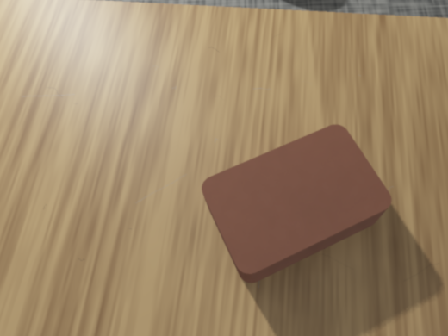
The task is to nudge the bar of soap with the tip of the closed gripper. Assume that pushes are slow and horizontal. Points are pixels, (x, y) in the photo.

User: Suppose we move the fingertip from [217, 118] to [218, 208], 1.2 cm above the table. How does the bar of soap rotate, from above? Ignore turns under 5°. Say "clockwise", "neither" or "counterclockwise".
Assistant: counterclockwise
